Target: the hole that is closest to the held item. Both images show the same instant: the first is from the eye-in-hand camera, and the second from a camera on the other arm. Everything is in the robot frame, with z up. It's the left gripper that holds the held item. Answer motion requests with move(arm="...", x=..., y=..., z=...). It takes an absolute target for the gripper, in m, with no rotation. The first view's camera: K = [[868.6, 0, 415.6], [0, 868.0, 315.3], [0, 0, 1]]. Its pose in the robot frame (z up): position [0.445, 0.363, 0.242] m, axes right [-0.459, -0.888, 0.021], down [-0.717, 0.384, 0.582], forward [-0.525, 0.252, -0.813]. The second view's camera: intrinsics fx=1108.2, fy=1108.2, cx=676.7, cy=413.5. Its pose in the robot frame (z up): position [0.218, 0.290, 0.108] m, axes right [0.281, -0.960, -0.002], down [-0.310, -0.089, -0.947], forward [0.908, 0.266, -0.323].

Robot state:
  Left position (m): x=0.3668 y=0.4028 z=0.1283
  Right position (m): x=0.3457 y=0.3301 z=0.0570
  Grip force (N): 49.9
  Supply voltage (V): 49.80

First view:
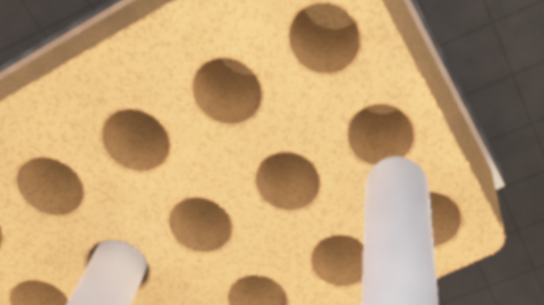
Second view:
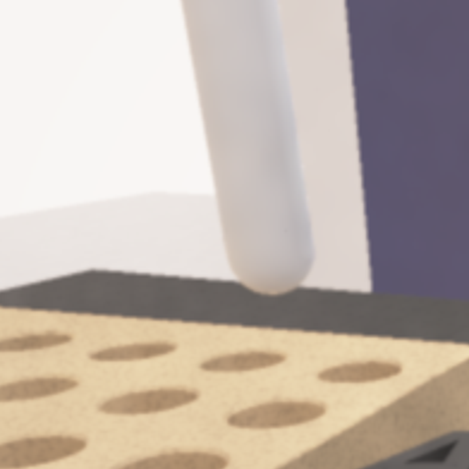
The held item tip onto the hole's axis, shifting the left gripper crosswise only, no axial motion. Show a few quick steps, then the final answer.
Now at x=0.3668 y=0.4028 z=0.1283
Move by x=0.0010 y=0.0037 z=0.0000
x: 0.3668 + 0.0010 = 0.3678
y: 0.4028 + 0.0037 = 0.4065
z: 0.1283 + 0.0000 = 0.1283
Final answer: move(arm="left", x=0.3678, y=0.4065, z=0.1283)
